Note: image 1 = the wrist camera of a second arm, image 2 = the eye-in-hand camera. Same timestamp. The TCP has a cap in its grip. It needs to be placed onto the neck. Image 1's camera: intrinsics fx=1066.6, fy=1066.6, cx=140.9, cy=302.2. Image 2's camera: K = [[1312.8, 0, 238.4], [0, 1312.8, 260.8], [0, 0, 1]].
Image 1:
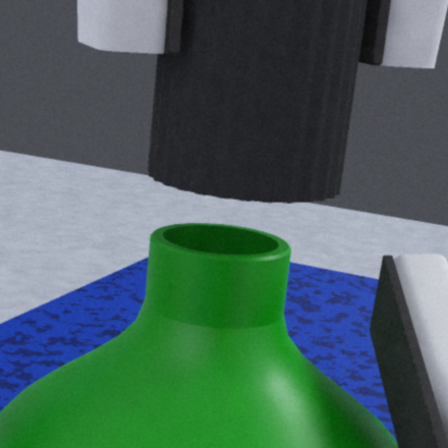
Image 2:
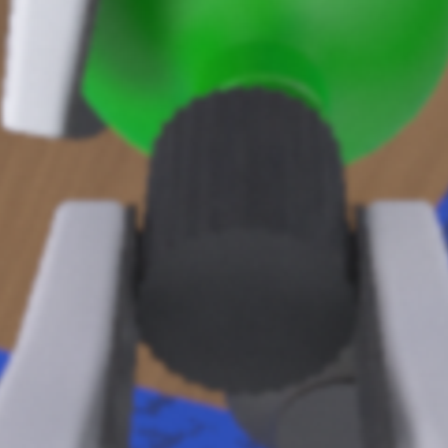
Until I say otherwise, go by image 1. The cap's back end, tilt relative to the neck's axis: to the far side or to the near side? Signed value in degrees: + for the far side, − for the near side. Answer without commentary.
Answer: 0
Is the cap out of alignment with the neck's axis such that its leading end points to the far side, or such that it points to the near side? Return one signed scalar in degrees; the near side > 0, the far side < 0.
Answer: 0
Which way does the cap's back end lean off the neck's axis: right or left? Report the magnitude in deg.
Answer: 0°
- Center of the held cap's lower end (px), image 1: (243, 181)
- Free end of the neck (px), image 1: (220, 239)
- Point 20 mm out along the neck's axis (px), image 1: (234, 100)
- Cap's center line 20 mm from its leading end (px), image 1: (259, 37)
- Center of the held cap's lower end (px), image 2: (246, 168)
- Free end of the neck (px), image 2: (261, 137)
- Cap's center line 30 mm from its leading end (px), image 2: (245, 310)
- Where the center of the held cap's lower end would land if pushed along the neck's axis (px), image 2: (245, 133)
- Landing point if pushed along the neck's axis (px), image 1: (236, 240)
